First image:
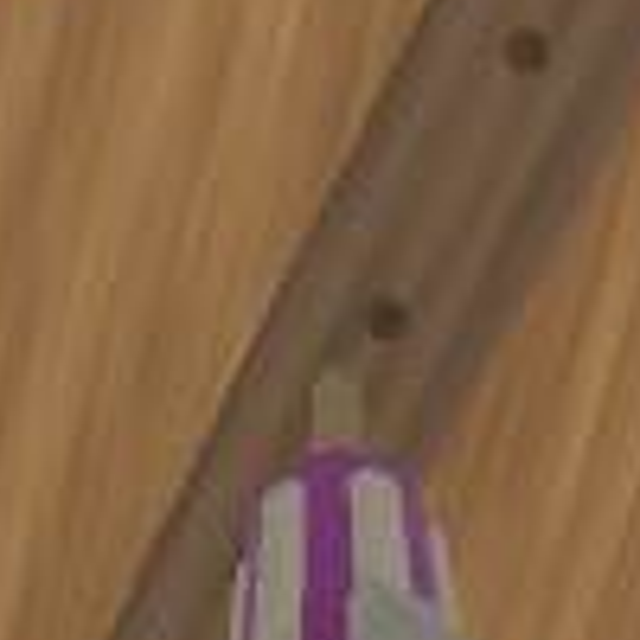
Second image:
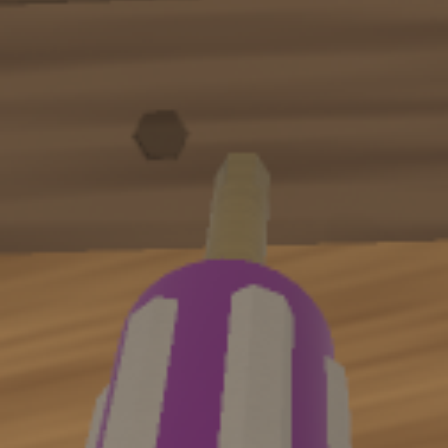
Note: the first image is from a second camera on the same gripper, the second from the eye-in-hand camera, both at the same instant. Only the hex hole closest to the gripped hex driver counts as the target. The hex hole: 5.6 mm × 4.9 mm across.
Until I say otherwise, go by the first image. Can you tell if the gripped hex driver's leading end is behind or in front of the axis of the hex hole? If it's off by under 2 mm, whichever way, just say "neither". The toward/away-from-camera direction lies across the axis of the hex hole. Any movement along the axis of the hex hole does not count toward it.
behind

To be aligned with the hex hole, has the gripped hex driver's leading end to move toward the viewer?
yes

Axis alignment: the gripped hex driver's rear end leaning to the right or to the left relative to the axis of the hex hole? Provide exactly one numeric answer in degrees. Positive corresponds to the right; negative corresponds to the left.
0.0
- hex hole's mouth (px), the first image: (384, 319)
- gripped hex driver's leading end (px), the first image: (335, 385)
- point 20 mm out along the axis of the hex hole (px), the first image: (391, 367)
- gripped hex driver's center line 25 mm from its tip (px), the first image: (338, 456)
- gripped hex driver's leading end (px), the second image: (243, 174)
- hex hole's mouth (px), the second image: (160, 136)
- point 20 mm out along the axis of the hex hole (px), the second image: (146, 199)
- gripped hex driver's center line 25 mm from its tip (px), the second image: (234, 263)
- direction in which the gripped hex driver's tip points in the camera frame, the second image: [0.01, -0.35, 0.94]
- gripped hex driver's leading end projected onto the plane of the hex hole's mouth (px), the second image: (244, 156)
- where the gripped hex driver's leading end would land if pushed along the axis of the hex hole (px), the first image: (335, 371)

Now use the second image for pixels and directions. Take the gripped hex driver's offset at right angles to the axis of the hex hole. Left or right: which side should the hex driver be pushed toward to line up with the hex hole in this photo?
left

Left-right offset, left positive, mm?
-8.6 mm
